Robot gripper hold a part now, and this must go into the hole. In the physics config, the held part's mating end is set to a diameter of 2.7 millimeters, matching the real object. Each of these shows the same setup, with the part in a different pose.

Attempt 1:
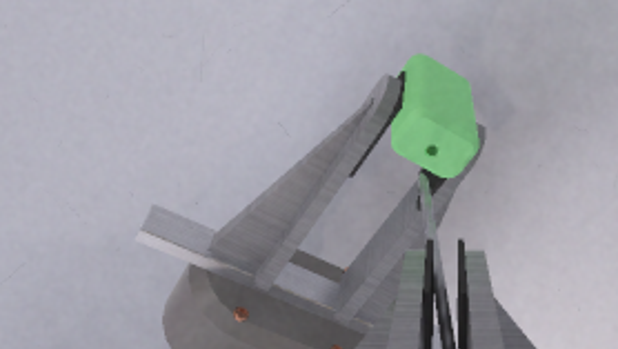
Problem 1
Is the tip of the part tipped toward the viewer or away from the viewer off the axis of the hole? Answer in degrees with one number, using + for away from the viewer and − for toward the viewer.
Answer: 0.2

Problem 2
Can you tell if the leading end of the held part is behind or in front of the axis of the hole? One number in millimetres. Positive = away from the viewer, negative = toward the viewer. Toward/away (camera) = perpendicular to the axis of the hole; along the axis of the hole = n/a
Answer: 2.5

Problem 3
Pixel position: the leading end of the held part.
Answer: [421, 172]

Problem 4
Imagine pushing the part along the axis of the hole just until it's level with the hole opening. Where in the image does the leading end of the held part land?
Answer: [421, 160]

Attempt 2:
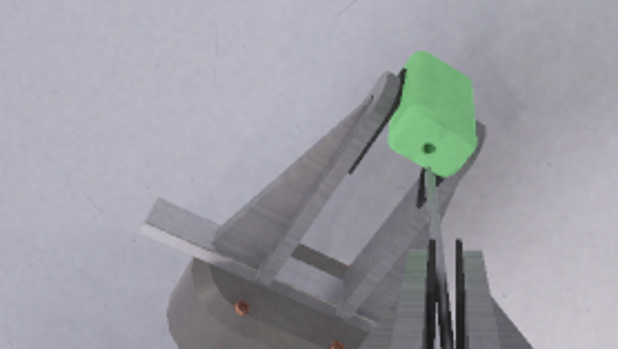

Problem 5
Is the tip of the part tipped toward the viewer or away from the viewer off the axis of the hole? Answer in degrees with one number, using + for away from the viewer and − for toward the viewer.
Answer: -2.1

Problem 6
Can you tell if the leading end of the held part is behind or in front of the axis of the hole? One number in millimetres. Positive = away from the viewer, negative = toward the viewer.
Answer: 1.6

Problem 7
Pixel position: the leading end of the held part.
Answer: [428, 166]

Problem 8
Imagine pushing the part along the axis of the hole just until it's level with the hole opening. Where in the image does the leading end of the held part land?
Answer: [428, 154]

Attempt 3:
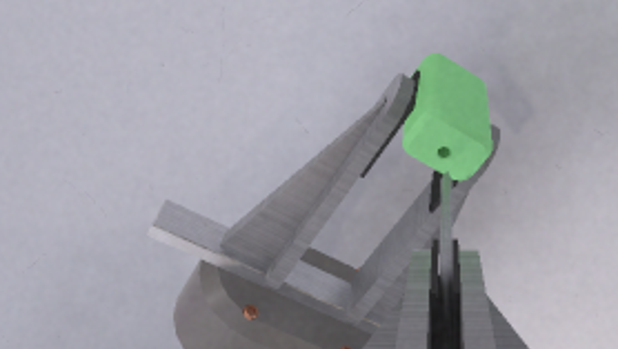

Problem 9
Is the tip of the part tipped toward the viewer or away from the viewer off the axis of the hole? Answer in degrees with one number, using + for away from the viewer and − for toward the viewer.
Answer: 0.2

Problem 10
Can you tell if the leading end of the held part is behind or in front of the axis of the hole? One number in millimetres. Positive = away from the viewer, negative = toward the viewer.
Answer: 3.9

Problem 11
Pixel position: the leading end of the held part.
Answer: [446, 171]

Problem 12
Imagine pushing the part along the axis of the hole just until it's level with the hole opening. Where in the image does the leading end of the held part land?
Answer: [446, 166]
